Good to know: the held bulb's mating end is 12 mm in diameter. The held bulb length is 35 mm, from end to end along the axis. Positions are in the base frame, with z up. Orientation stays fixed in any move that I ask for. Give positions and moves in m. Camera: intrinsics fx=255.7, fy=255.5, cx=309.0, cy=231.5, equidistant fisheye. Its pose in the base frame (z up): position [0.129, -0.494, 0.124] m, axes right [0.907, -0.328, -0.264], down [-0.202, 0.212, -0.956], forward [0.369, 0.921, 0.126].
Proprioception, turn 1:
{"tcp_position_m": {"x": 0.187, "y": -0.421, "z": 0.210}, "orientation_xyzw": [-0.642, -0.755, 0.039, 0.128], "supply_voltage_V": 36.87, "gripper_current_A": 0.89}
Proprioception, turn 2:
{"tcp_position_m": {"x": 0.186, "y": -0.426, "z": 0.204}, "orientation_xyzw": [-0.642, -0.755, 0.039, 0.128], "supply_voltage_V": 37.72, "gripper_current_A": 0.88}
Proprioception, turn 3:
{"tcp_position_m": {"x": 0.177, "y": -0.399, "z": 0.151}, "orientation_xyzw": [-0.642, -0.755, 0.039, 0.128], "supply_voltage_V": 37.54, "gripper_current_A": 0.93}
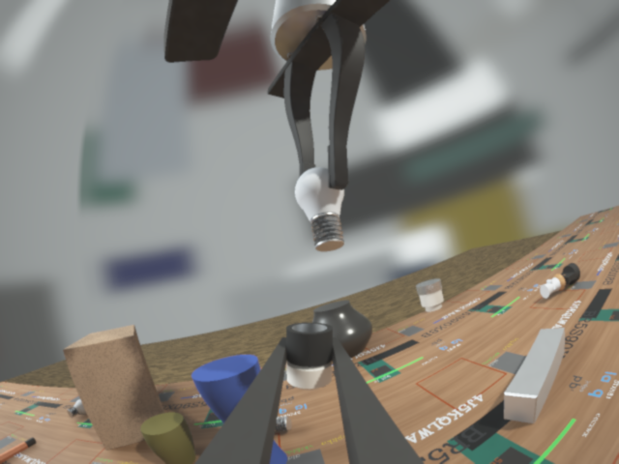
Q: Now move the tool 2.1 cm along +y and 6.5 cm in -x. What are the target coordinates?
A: {"x": 0.112, "y": -0.378, "z": 0.151}

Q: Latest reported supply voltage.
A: 37.54 V
